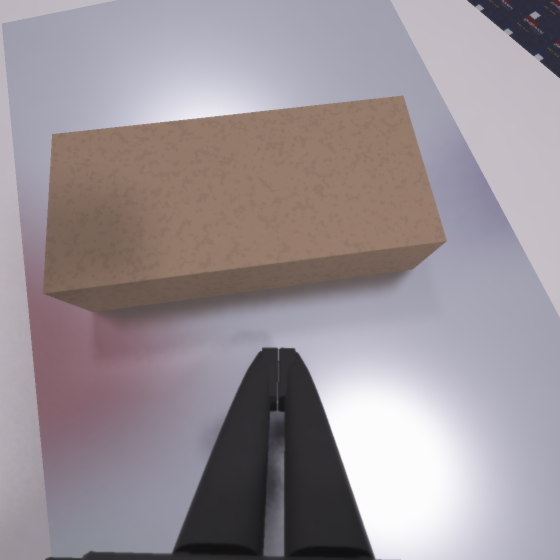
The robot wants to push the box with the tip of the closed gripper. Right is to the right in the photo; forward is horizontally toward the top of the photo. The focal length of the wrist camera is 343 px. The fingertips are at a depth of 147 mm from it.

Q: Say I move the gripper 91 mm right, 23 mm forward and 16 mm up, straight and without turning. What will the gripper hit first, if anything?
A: Nothing
